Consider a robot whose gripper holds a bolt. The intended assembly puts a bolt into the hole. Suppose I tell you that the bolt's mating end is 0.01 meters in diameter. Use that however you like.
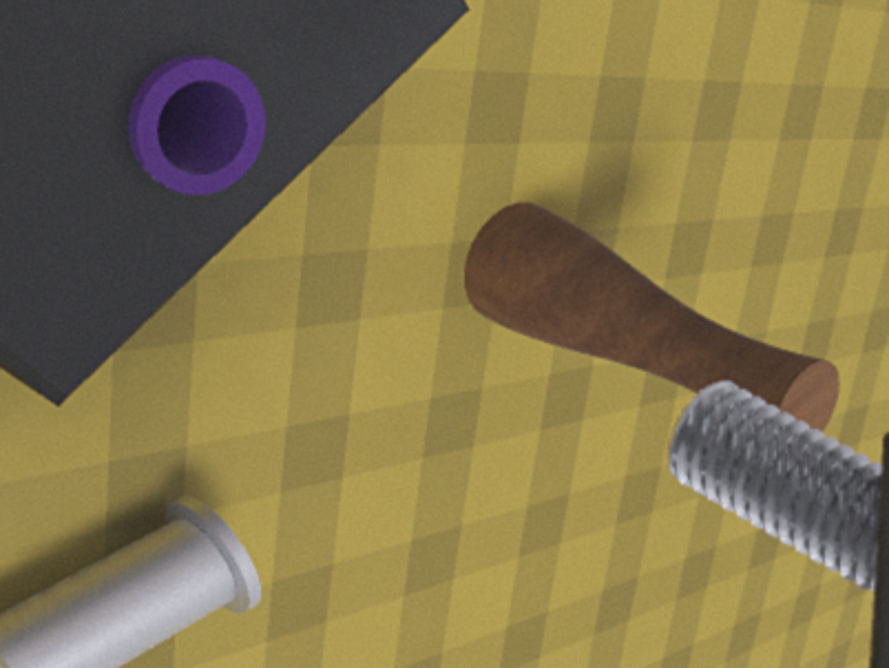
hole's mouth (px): [203, 128]
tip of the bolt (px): [701, 429]
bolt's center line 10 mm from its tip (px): [790, 480]
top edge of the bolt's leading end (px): [727, 382]
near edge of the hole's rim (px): [163, 107]
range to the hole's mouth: 18.7 cm
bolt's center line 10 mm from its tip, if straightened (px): [790, 476]
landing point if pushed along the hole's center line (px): [149, 140]

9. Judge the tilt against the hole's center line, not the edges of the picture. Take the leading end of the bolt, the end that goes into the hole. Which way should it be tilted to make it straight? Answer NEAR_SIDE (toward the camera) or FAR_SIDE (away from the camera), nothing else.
FAR_SIDE

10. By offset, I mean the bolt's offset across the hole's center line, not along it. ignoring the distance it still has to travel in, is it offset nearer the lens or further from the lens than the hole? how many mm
nearer the lens, 5.1 mm

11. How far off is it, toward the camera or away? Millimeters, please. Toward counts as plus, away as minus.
+5.1 mm

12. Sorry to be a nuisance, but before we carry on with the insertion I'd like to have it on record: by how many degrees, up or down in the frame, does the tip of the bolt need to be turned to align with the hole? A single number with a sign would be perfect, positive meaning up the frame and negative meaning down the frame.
-2°
